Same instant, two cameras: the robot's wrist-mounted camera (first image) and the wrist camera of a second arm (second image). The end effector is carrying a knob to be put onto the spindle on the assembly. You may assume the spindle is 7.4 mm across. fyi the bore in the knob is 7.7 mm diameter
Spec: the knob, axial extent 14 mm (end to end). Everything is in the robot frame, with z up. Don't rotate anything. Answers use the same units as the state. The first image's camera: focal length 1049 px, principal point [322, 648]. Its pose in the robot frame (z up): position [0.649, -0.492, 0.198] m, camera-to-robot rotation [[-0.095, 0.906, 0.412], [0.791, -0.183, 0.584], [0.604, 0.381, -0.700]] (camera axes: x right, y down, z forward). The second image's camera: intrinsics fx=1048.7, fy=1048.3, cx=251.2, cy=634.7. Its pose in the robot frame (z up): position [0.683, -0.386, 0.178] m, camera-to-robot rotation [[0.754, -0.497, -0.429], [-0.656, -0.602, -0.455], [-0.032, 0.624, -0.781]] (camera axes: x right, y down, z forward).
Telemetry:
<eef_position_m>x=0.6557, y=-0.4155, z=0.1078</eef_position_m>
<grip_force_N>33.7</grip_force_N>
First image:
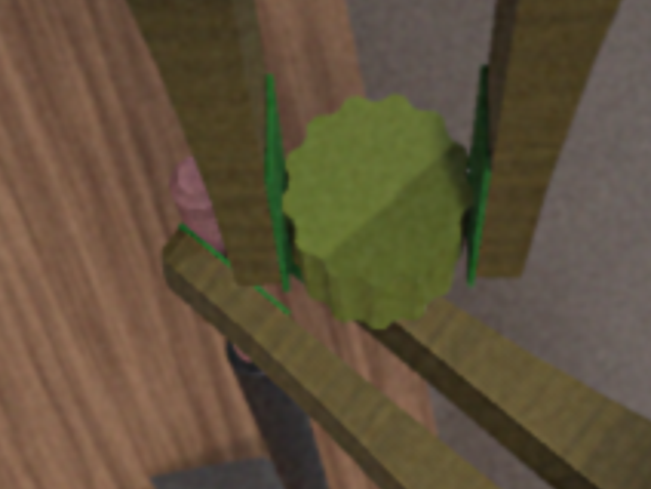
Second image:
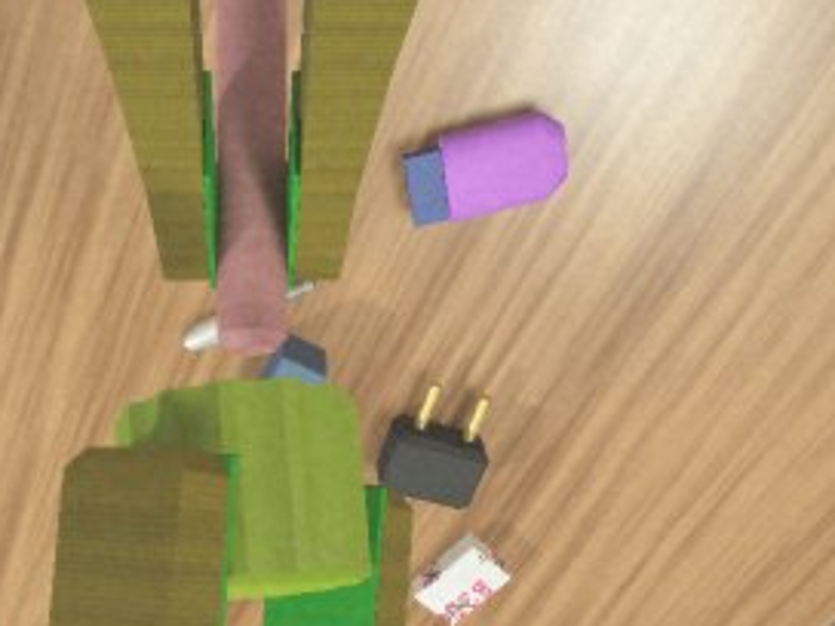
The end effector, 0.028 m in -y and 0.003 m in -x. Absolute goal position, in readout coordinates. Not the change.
x=0.6527, y=-0.4435, z=0.1078
